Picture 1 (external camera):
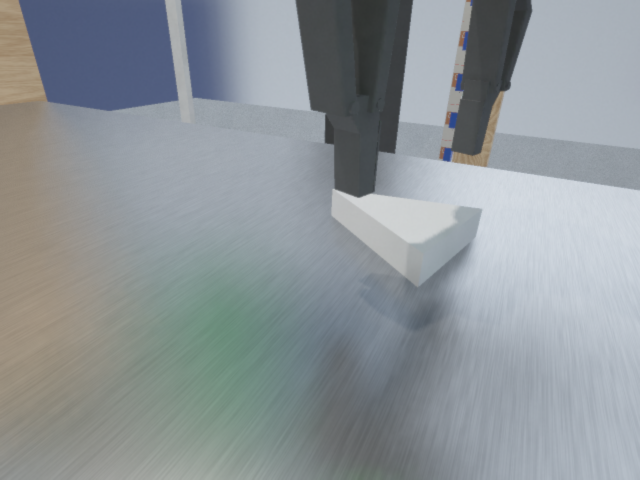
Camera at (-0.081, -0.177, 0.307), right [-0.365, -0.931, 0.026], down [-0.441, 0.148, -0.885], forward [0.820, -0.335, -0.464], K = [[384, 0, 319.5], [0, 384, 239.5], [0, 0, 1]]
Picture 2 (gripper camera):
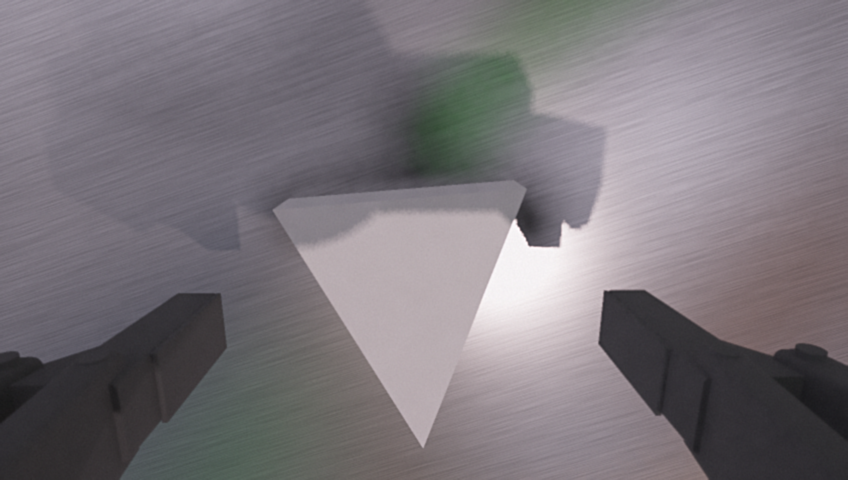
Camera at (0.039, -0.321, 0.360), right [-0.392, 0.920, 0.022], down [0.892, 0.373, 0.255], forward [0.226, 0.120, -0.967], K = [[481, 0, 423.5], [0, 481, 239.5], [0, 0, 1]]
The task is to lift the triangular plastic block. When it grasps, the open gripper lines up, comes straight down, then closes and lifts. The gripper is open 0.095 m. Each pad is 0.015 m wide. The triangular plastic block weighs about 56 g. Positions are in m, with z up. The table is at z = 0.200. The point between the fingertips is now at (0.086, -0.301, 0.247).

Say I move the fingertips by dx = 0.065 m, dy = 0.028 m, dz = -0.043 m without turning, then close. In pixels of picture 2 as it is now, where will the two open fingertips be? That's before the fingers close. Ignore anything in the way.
(288, 447) and (540, 443)

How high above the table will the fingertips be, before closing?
0.004 m

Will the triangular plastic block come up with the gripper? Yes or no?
No

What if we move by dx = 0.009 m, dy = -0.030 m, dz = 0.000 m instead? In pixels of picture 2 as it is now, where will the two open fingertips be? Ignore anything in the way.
(98, 308) and (480, 305)

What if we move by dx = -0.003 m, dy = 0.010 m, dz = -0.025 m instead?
(289, 287) and (601, 285)
